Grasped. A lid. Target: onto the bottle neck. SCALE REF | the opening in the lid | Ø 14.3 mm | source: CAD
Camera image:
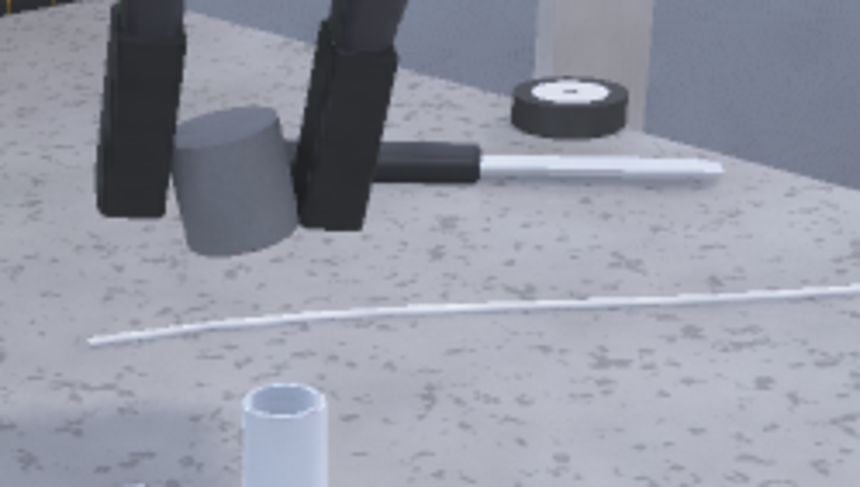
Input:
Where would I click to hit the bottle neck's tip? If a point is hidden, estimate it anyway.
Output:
(283, 400)
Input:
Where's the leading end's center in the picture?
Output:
(244, 234)
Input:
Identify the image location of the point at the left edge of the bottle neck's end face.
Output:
(241, 401)
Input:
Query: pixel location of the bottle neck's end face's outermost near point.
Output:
(284, 418)
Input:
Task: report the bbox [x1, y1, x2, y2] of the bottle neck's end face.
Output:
[242, 382, 325, 418]
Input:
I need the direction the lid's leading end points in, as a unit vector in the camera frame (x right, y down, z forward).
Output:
[0.21, 0.85, 0.48]
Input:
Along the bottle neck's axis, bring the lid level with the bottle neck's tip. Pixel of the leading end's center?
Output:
(248, 395)
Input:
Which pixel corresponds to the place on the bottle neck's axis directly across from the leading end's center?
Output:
(281, 238)
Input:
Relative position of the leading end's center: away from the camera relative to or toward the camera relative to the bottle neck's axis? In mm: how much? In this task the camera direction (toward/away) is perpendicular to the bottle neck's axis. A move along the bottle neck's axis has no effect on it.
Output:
away, 2 mm
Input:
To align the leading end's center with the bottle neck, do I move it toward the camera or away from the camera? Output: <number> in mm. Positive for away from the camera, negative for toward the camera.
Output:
-2
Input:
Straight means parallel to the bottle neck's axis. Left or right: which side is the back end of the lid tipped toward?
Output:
Left
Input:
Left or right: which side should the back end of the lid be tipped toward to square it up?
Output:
Right
